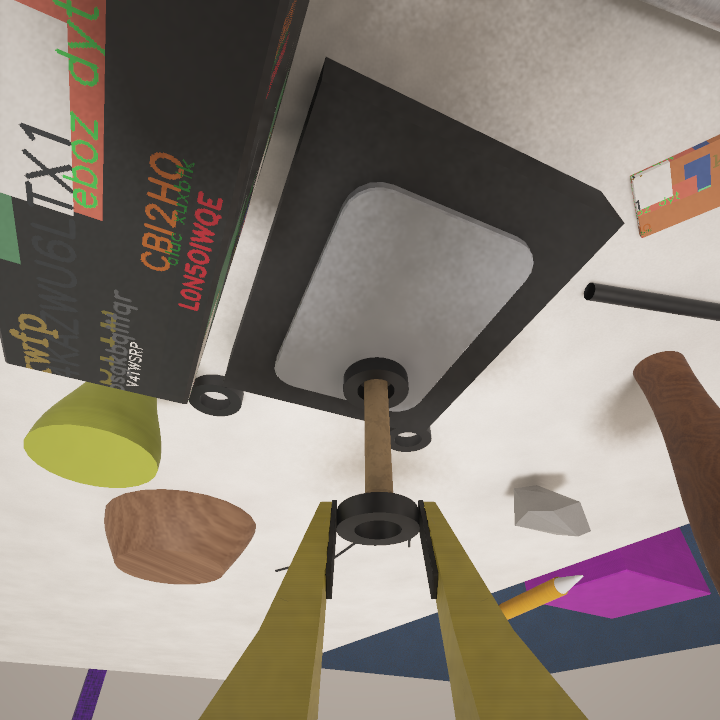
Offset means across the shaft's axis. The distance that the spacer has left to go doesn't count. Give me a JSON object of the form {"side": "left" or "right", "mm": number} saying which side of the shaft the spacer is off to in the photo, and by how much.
{"side": "left", "mm": 0.7}
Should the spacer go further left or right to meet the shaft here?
right
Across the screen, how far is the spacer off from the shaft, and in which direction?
0.7 mm to the left
